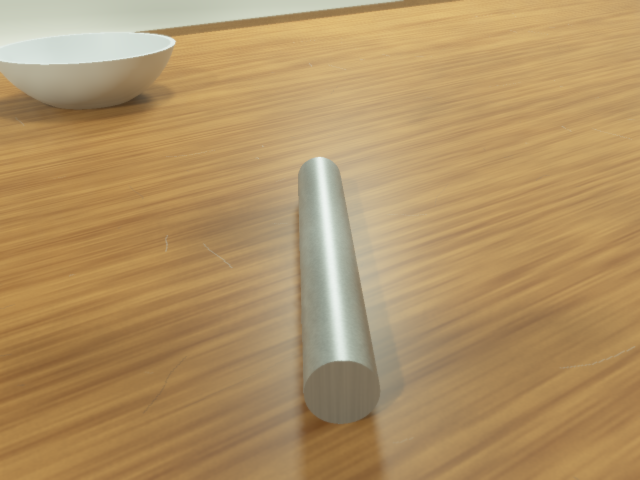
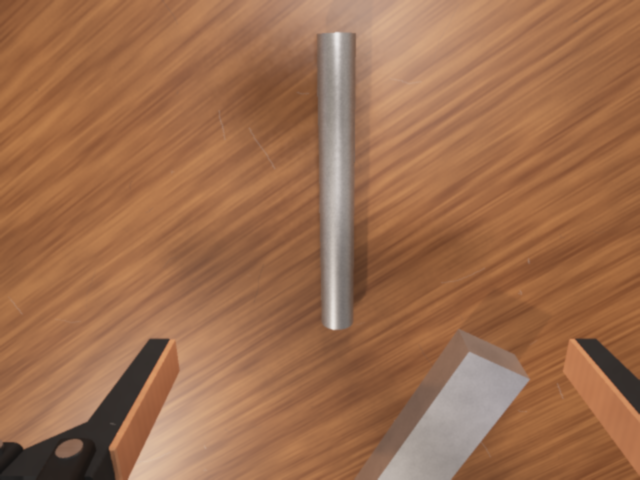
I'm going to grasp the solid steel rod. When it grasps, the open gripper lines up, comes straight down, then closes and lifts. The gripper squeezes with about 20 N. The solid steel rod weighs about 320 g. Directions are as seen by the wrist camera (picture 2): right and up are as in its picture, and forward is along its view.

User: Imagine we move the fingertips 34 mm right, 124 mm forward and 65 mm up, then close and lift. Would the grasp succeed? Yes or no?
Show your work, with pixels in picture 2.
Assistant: Open fingertips: (312, 175) and (510, 173)
Their height above the table: 7 mm
Way in: clear.
The fingers overlap it by 12 mm from their tips.
Width at the pads: 19 mm
Once gripped, the pads press on it about 5° from head-on.
Weight: about 320 g
Center of mass: (336, 192), 9 mm horizontally from the middle of where it's gripped
The pads can hold that.
Answer: Yes
